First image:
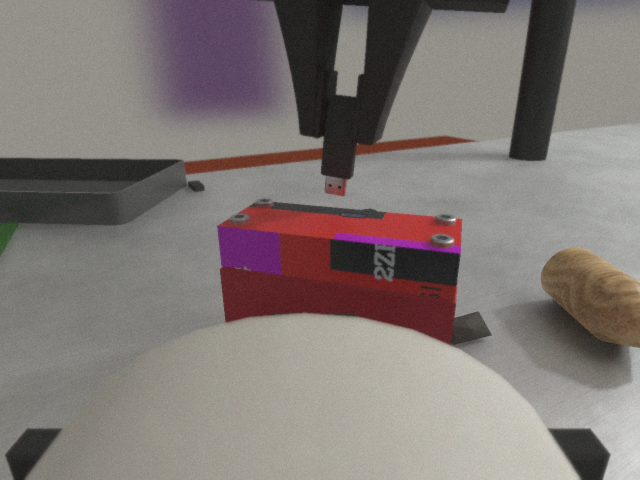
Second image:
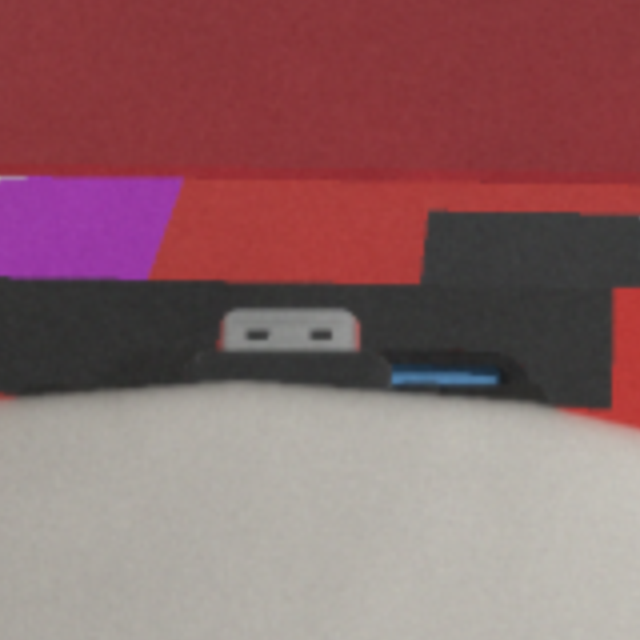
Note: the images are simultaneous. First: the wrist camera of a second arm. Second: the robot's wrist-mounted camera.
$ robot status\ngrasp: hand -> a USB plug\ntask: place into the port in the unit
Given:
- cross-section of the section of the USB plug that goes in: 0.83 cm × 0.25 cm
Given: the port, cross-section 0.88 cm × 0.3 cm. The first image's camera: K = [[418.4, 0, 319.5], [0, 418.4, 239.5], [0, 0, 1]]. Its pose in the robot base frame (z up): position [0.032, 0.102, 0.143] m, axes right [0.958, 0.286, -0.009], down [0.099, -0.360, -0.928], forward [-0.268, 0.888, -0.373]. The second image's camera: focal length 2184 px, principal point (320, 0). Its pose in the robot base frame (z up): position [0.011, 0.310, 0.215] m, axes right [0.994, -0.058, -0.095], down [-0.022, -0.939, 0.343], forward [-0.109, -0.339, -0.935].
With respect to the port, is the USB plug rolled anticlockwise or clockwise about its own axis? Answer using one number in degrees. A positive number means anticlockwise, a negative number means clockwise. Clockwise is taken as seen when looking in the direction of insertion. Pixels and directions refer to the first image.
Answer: -2

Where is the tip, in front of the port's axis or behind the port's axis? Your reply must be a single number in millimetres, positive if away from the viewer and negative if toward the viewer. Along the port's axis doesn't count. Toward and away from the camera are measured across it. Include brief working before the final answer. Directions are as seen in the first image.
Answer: The first image: tip at (335, 194), port at (353, 215)
The second image: tip at (289, 326), port at (443, 386)
Let g be the gap along the axis, d the offset away from the first image's camera, and s the offset to the right in the first image
s ≈ -6.8 mm
In the first image it looks 7.7 mm out along the axis: 0.95 g + 0.32 d + 0.01 s = 7.7
In the second image it looks -2.6 mm out along the axis: 0.5 g - 0.81 d - 0.29 s = -2.6
Solving: g = 5.2 mm, d = 8.9 mm
Final answer: 8.9

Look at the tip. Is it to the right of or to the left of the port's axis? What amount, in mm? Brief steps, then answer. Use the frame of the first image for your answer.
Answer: Tip at (335, 194), port at (353, 215)
Gap along the axis ≈ 5.2 mm
Pushed straight in, it lands at (334, 207)
Its miss has a component of 18.6 px to the left
Scale that way ≈ 2.74 px/mm
Offset = 18.6 / 2.74 = 6.8 mm
Final answer: left, 6.8 mm

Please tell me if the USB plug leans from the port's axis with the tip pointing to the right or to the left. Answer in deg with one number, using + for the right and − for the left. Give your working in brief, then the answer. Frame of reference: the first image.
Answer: Tip at (335, 194)
30 mm back along its center line: (343, 110)
If it were straight, that would be at (335, 109)
The difference has a component of 7.9 px to the right
At about 2.92 px/mm, that's 7.9 / 2.92 = 2.7 mm
Its rear end leans asin(2.7 / 30) = 5° that way, so its tip points to the left
Final answer: -5

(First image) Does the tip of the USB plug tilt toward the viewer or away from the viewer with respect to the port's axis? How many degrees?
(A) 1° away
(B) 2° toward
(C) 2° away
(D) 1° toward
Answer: C
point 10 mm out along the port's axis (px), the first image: (354, 187)
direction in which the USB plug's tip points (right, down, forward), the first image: [-0.08, 0.91, 0.40]
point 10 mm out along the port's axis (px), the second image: (436, 473)
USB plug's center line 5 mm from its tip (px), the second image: (288, 369)
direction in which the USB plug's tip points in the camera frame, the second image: [0.00, -0.35, 0.94]
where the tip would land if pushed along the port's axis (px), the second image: (299, 286)

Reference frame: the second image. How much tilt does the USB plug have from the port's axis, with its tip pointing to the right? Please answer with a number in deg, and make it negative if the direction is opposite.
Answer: -5

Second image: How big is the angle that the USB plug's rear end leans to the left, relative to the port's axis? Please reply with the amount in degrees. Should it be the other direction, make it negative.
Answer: -5
